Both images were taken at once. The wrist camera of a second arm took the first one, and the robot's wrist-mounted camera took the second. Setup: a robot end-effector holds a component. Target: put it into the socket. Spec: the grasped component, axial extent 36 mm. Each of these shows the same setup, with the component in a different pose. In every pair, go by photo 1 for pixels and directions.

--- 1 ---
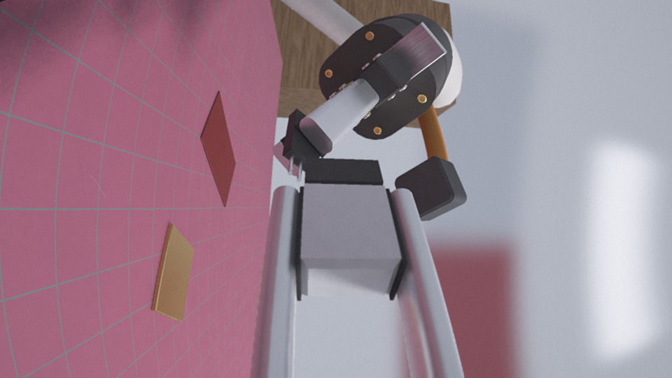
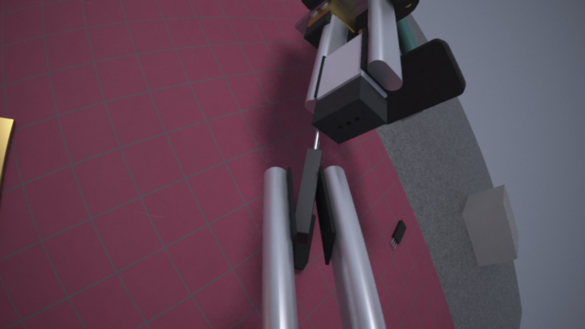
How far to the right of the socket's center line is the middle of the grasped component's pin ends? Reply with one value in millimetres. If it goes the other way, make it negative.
-12.3
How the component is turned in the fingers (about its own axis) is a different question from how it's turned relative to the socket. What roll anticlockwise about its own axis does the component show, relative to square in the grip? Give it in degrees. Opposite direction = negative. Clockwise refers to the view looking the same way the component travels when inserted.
4.3
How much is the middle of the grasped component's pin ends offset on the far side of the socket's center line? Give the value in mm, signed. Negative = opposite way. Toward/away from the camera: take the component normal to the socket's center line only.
1.2
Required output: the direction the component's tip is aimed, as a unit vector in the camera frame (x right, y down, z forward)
[0.04, 0.65, -0.76]
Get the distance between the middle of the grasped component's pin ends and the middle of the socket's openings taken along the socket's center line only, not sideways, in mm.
0.4

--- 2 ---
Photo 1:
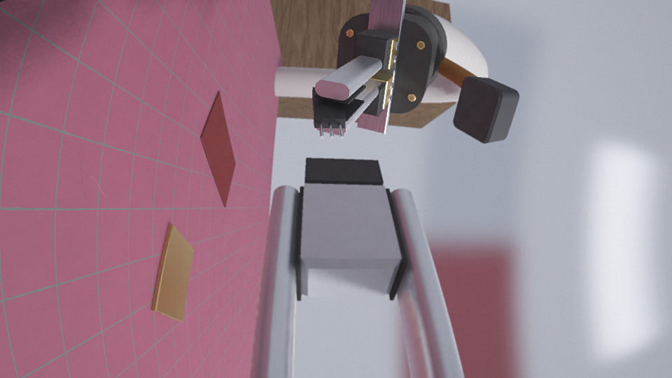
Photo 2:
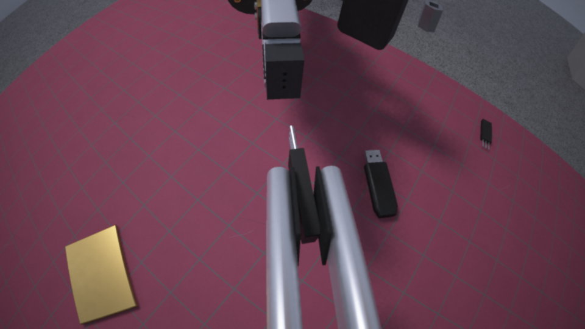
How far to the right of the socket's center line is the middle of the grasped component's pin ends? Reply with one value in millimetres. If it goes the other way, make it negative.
-1.7
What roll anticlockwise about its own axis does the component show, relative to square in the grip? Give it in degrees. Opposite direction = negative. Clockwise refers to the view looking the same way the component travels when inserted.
-0.4
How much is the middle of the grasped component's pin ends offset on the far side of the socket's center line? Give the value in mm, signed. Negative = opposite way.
-0.6
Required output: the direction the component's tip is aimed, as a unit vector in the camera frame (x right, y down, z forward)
[0.09, 0.68, -0.72]
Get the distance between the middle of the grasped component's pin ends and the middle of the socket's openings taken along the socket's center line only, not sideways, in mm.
22.4

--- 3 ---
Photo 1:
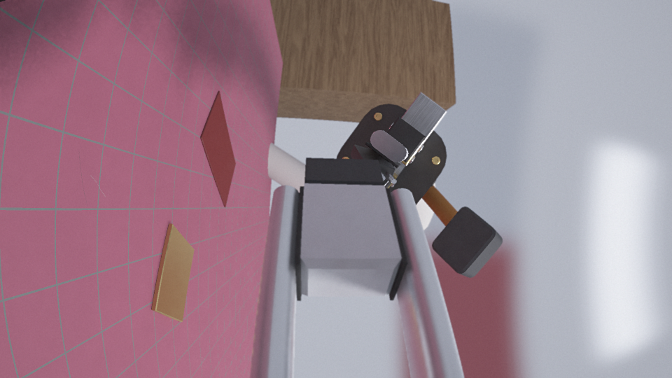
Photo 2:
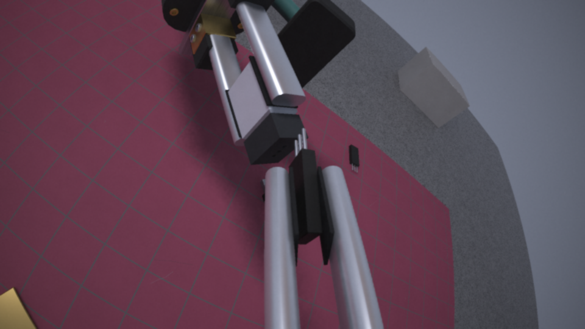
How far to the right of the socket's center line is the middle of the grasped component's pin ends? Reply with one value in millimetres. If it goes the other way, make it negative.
12.4
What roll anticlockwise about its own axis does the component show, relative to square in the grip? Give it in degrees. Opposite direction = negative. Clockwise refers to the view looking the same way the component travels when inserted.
-18.5
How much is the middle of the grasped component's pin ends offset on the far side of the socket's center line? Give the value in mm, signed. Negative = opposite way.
3.4
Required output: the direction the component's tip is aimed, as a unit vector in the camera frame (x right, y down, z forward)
[0.06, 0.31, -0.95]
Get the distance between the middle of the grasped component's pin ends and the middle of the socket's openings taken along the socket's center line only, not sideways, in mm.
0.7

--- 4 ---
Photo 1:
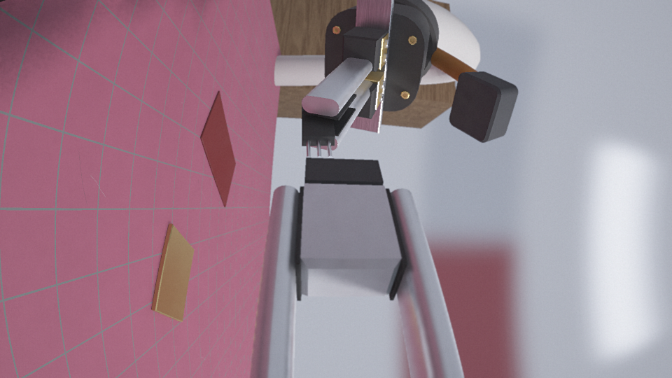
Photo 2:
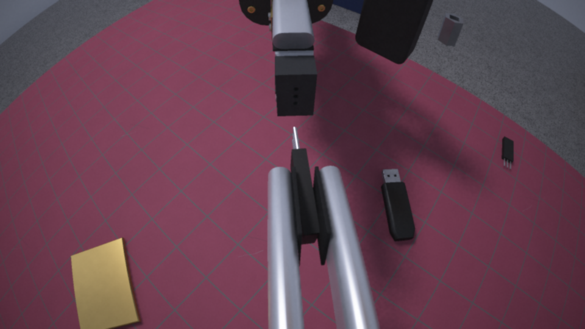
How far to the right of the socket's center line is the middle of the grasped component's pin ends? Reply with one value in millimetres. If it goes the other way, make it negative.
-6.2
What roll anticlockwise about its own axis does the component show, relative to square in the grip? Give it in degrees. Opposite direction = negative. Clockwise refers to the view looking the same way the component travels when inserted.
-0.1
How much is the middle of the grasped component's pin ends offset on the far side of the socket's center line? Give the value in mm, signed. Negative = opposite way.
0.5
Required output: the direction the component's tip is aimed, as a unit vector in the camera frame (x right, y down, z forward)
[0.08, 0.69, -0.72]
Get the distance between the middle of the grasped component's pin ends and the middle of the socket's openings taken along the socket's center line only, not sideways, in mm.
11.7

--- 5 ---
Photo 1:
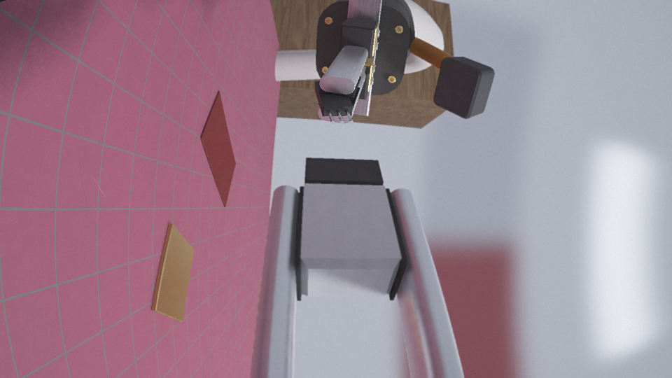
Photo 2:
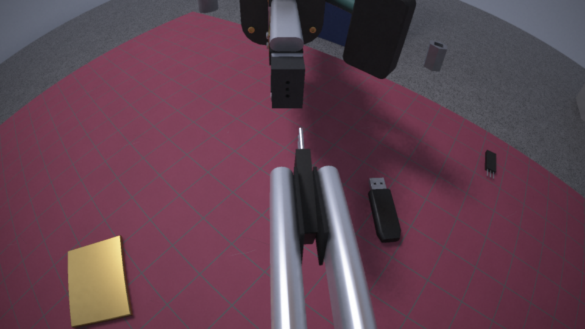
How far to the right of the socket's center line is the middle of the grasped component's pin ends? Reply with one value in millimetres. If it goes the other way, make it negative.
2.4
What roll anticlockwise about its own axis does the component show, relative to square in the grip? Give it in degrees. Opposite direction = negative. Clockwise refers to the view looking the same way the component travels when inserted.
0.0
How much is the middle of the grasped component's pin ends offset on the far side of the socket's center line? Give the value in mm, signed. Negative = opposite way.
-2.9
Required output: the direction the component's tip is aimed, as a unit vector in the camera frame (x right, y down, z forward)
[0.17, 0.64, -0.75]
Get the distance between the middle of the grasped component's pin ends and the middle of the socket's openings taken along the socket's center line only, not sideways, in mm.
28.7
